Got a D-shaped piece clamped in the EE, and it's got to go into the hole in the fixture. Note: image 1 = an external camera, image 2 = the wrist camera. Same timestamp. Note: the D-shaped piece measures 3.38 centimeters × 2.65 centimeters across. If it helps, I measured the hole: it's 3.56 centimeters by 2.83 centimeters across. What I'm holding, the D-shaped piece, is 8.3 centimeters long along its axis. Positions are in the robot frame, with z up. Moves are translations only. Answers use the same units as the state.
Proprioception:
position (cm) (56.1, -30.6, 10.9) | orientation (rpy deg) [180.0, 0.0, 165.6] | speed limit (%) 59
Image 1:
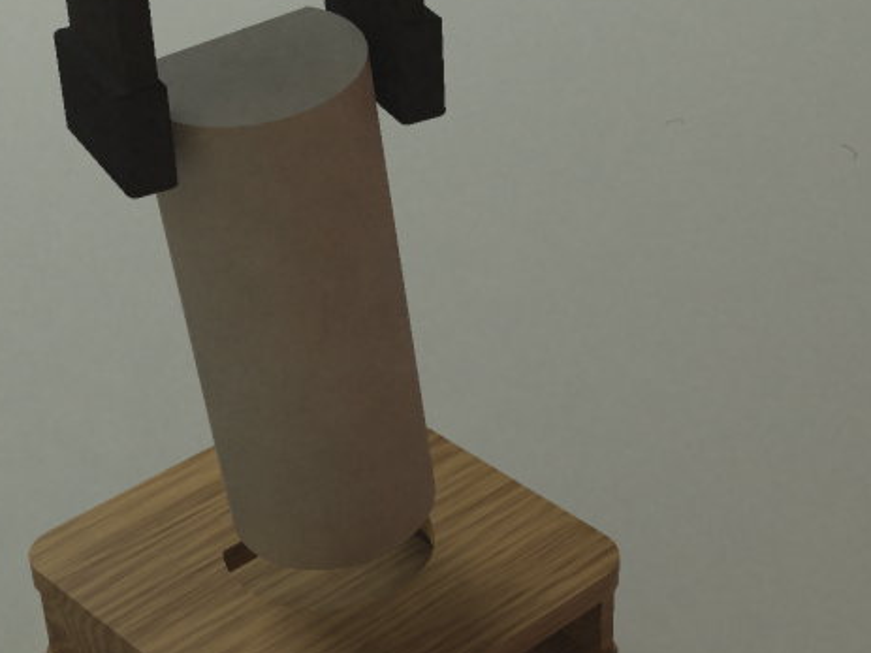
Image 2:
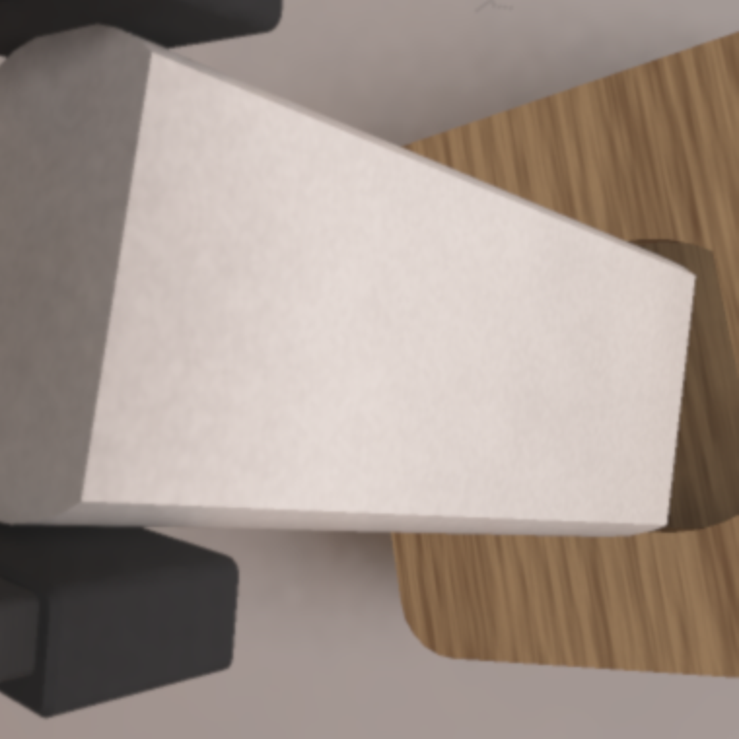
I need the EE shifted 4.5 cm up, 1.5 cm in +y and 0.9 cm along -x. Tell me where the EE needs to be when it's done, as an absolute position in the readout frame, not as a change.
(55.2, -29.1, 15.4)
